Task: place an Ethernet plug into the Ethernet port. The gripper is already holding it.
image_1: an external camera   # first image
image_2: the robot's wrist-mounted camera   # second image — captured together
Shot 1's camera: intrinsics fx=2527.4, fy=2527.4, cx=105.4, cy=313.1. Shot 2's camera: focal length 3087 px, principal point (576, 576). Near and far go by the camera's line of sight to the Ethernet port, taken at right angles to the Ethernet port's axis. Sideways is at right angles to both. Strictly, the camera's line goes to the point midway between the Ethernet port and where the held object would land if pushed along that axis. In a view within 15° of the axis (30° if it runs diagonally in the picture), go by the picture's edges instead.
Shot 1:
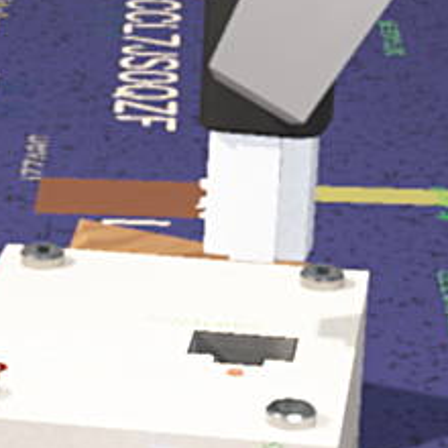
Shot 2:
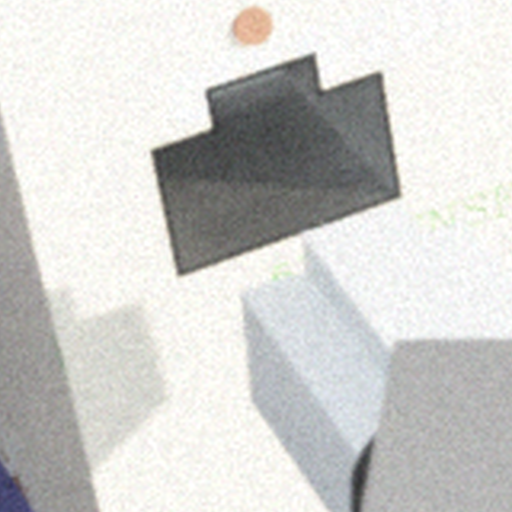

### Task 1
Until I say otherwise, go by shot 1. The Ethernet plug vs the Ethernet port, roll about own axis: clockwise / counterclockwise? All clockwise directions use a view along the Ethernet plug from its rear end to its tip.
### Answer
Clockwise
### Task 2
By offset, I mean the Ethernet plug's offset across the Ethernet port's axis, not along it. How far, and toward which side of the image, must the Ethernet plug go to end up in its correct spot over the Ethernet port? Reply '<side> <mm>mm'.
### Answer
left 1.3mm
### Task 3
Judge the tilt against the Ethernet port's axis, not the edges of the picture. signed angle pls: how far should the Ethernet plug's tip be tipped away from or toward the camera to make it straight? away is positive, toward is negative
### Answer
+5.7°
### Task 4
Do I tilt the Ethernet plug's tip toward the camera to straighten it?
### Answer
No.
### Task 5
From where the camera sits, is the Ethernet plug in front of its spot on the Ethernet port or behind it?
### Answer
behind
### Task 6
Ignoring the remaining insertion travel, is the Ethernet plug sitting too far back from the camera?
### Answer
Yes.
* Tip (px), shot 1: (258, 251)
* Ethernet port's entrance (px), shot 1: (243, 345)
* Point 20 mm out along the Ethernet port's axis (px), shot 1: (250, 184)
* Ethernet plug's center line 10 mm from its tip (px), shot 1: (263, 167)
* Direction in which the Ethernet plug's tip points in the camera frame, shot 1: [-0.04, 0.96, 0.28]
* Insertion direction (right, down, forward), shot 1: [-0.02, 0.93, 0.37]
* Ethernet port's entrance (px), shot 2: (279, 174)
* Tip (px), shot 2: (355, 308)
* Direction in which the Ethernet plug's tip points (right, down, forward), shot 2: [-0.46, -0.60, 0.65]
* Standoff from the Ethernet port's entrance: 11.5 mm
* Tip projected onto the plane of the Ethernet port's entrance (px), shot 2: (262, 202)
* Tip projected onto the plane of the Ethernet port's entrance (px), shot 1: (254, 342)
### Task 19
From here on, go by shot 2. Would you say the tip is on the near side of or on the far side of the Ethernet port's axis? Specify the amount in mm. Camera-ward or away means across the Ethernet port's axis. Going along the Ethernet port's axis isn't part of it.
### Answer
0.6 mm to the far side
